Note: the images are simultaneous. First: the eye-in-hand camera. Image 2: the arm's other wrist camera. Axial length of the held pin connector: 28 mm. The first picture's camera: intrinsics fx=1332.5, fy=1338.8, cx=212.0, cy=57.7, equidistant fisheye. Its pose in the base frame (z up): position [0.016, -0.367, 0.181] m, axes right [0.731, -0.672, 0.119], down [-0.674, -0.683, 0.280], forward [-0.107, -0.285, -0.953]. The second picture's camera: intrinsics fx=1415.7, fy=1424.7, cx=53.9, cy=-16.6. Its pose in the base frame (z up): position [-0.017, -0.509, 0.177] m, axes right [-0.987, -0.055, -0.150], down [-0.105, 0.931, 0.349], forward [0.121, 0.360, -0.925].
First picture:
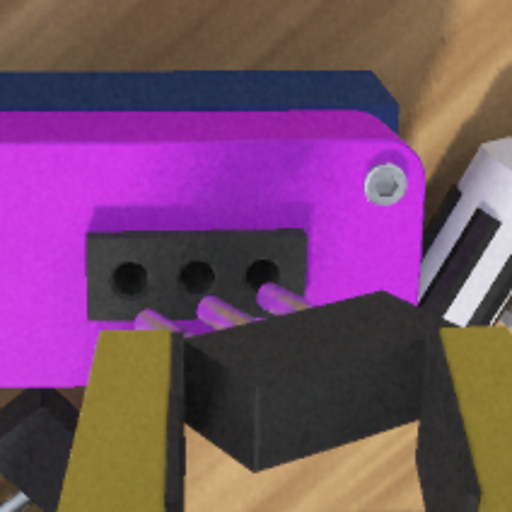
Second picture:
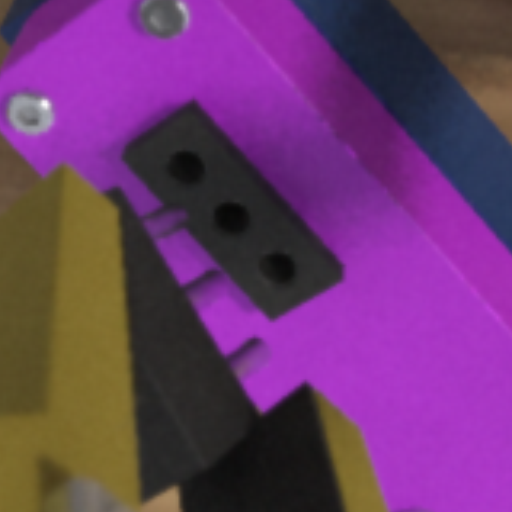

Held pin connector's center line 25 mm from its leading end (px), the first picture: (346, 388)

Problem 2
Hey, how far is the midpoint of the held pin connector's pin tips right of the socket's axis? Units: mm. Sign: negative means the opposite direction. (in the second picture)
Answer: -0.3
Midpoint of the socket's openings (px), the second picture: (231, 220)
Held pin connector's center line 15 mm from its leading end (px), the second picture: (153, 321)

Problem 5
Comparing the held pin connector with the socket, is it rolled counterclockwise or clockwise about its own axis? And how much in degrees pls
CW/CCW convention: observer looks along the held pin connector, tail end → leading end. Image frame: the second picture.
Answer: Counterclockwise, 1.2 degrees
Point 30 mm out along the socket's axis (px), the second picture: (192, 401)
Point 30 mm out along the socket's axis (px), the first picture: (231, 378)

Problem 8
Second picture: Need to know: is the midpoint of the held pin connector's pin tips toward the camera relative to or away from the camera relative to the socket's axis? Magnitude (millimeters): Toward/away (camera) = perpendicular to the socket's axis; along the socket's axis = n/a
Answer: Away, 0.4 mm
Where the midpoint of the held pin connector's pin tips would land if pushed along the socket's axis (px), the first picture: (197, 275)
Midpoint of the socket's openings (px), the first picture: (197, 279)
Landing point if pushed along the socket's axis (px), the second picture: (228, 222)

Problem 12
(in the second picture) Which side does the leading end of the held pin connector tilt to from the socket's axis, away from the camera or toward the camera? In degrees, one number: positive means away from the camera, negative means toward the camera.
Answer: +17.3

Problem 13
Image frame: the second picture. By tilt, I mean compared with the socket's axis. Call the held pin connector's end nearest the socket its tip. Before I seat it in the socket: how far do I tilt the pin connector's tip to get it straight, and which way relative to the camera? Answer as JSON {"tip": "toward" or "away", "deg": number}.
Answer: {"tip": "toward", "deg": 17.3}

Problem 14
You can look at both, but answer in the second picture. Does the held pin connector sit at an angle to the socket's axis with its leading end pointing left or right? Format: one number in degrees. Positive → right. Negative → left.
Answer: +18.8

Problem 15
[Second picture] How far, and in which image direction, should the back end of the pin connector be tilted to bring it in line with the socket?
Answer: 18.8° to the right
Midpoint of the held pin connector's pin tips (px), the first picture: (209, 308)
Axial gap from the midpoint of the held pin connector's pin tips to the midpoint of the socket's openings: 11.5 mm
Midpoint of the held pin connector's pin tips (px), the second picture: (214, 283)
